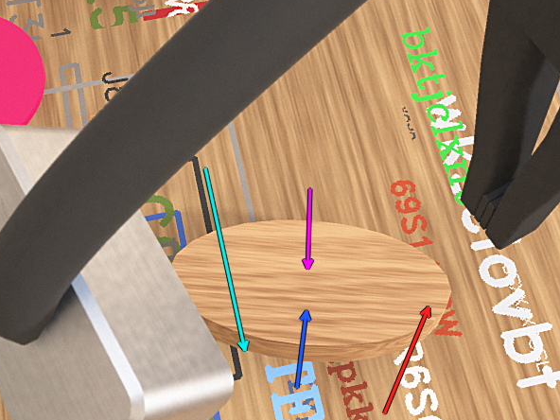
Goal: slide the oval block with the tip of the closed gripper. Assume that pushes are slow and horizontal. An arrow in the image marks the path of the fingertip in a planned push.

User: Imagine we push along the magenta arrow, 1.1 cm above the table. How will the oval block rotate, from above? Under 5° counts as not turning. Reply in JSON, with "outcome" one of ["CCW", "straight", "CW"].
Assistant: {"outcome": "straight"}
